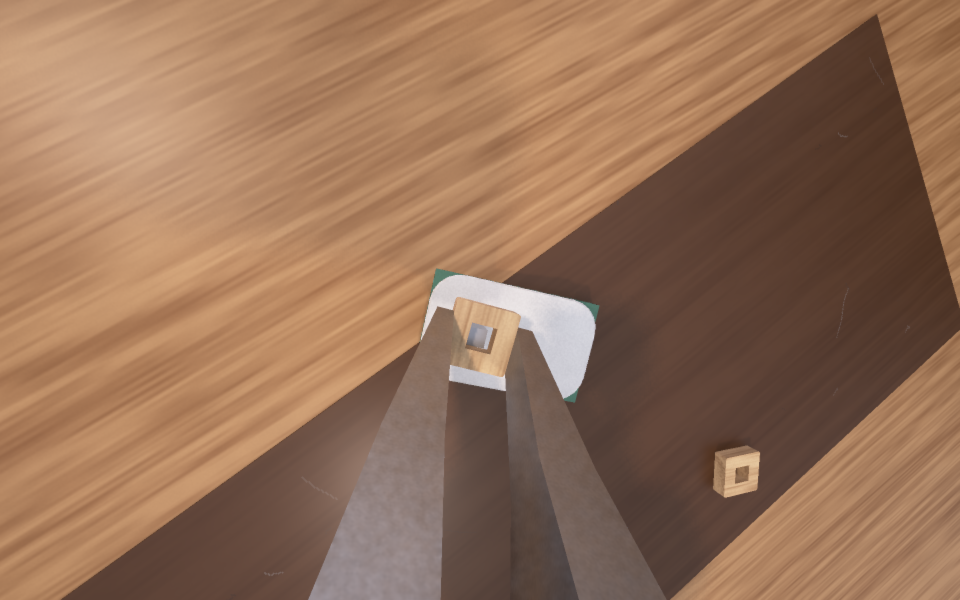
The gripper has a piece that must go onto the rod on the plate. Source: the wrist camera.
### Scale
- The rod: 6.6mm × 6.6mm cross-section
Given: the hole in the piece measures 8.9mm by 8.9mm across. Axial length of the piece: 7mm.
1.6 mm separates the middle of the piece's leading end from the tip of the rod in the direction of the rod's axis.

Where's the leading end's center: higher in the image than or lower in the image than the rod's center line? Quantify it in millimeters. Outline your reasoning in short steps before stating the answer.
Leading end at [478, 334], rod at [476, 337]
Gap along the axis ≈ 1.6 mm
Pushed straight on, it lands at [477, 333]
Its miss has a component of 3.9 px toward the top of the picture
Scale that way ≈ 2.77 px/mm
Offset = 3.9 / 2.77 = 1.4 mm
So: Higher, 1.4 mm
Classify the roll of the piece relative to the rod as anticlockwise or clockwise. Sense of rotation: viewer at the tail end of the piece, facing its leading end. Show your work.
Across its leading end, its midline runs from [469, 364] to [487, 304]
Matched to the rod, that would run from [471, 364] to [485, 303]
So it's rolled about 3° clockwise
So: Clockwise
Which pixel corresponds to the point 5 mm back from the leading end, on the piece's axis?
[480, 337]
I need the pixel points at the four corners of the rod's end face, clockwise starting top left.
[469, 326], [487, 330], [483, 348], [465, 344]
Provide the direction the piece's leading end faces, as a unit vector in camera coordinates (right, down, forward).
[-0.13, -0.10, 0.99]
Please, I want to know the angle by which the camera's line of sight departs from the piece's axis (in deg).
13°
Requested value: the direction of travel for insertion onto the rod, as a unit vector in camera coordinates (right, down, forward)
[-0.13, -0.10, 0.99]
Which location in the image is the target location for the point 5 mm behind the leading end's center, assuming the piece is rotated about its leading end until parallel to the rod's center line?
[480, 337]
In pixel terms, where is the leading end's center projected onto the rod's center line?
[477, 338]
